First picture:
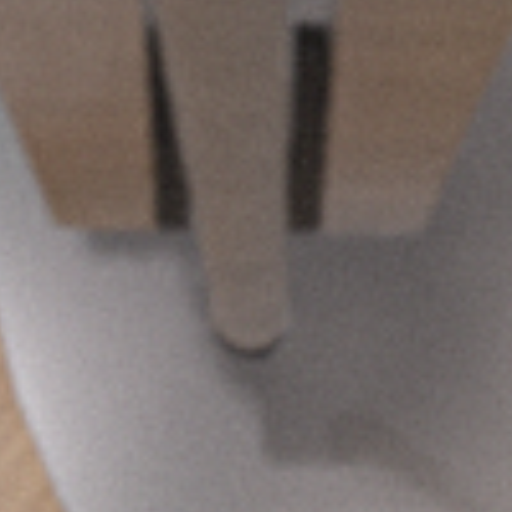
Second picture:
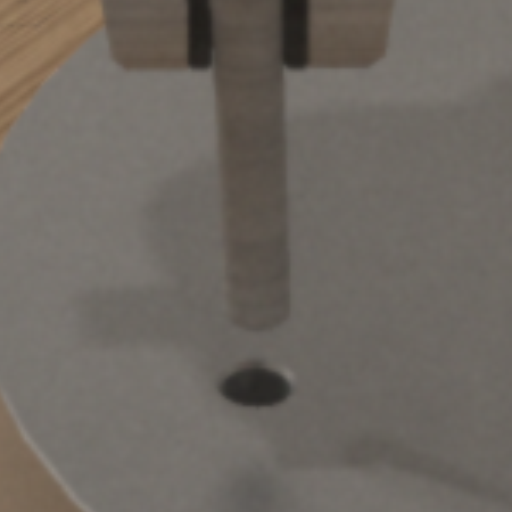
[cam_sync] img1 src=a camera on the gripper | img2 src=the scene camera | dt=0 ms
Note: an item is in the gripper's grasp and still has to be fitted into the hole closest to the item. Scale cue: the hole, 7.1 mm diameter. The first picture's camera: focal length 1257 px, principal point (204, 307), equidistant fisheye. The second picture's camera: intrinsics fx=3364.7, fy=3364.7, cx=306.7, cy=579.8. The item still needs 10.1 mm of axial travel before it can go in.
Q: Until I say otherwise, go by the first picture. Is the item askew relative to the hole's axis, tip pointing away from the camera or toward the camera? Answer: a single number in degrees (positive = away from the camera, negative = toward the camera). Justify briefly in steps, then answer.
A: If it were straight, the item would be seen about 18° from end-on
It's seen about 16° from end-on
Its top leans 18 - 16 = 2° toward the camera, so its tip points away from the camera
So: 2

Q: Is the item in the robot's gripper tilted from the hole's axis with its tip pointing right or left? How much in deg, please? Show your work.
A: Tip at (251, 317)
50 mm back along its center line: (227, 67)
If it were straight, that would be at (264, 44)
The difference has a component of 36.4 px left
At about 17.75 px/mm, that's 36.4 / 17.75 = 2.1 mm
Its top leans asin(2.1 / 50) = 2° that way, so its tip points right
So: right, 2°

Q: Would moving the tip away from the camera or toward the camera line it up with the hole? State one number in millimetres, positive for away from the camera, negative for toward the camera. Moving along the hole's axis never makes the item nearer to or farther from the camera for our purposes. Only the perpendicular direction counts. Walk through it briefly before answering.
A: The first picture: tip at (251, 317), hole at (251, 322)
The second picture: tip at (257, 317), hole at (256, 383)
Let g be the gap along the axis, d the offset away from the first picture's camera, and s the offset to the right in the first picture
s ≈ 0.0 mm
In the first picture it looks 0.4 mm out along the axis: 0.31 g + 0.95 d = 0.4
In the second picture it looks 6.6 mm out along the axis: 0.81 g + 0.58 d + 0.01 s = 6.6
Solving: g = 10.2 mm, d = -2.9 mm
So: 2.9
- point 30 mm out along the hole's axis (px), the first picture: (256, 206)
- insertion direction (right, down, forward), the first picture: [0.02, 0.32, 0.95]
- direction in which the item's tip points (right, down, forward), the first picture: [0.06, 0.29, 0.96]
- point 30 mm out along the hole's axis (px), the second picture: (259, 131)
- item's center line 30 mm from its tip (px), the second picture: (248, 60)
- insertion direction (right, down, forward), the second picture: [-0.02, 0.78, 0.63]
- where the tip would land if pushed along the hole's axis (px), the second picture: (256, 399)
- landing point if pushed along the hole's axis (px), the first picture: (250, 348)

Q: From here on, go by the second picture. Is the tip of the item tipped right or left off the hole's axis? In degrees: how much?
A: right, 2°
